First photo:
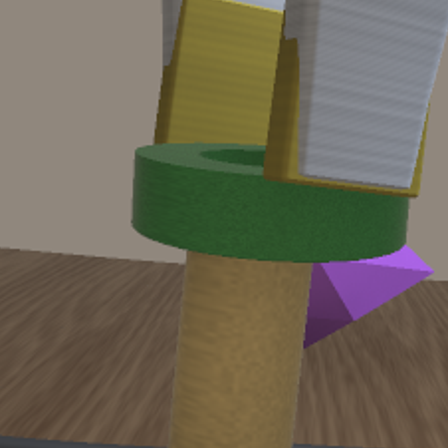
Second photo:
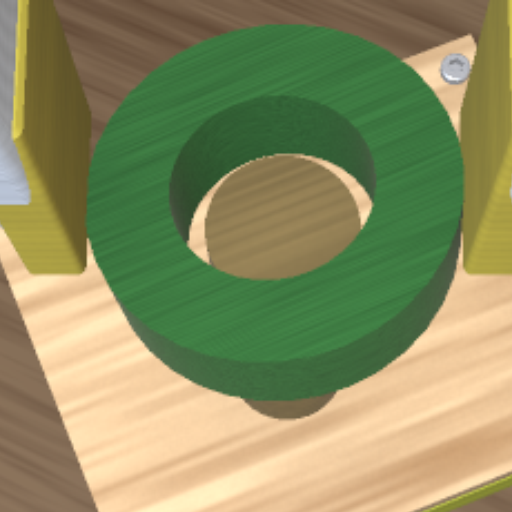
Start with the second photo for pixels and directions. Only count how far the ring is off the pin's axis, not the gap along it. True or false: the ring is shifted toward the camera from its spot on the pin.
True
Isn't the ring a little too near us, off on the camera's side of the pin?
Yes
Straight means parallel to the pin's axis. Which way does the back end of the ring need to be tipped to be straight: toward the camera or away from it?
The back end needs to be tipped toward the camera.
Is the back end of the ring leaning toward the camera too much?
No
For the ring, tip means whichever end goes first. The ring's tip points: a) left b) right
b
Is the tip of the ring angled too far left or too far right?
Too far right
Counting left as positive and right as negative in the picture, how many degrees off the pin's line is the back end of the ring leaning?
6°
